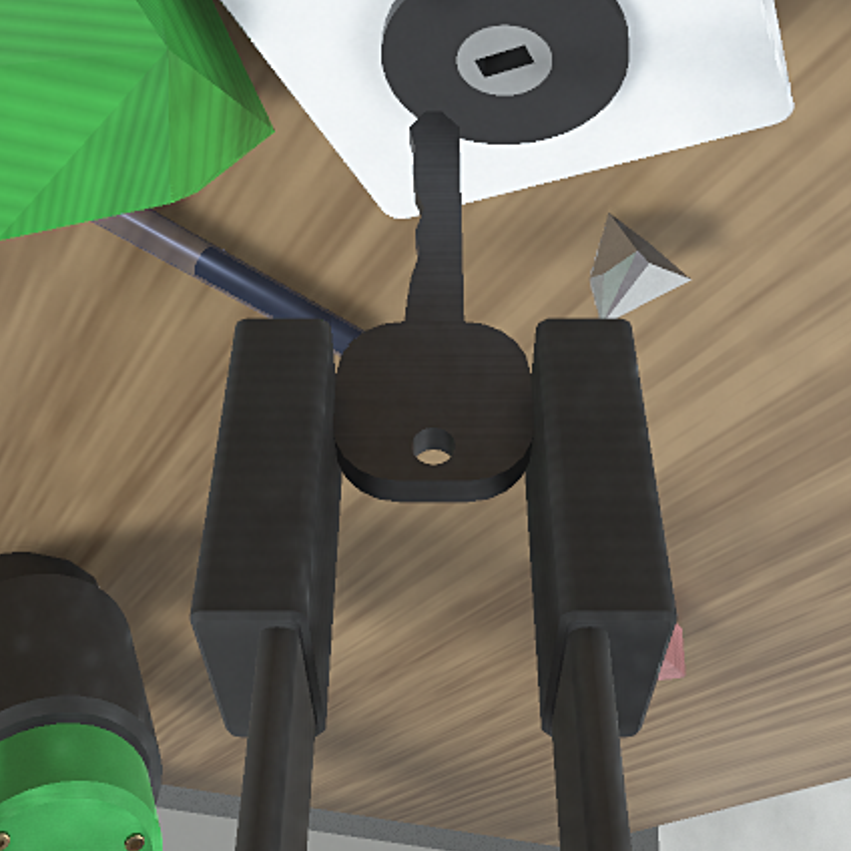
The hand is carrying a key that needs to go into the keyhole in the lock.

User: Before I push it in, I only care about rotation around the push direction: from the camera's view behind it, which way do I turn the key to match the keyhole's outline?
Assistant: Counterclockwise
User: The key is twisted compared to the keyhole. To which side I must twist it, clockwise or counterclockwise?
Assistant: Counterclockwise
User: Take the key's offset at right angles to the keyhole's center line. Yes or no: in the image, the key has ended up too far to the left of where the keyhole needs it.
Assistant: Yes
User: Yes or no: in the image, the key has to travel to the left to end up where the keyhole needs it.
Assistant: No
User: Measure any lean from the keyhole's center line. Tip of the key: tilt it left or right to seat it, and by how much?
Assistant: Right by 2.7°
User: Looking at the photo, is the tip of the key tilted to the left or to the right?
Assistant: To the left.
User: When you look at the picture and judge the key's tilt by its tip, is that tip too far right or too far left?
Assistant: The tip is too far left.
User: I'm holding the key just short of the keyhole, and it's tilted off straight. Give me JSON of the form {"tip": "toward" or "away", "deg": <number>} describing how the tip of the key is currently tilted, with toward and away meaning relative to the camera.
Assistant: {"tip": "away", "deg": 7.3}
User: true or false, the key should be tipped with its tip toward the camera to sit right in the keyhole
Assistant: true
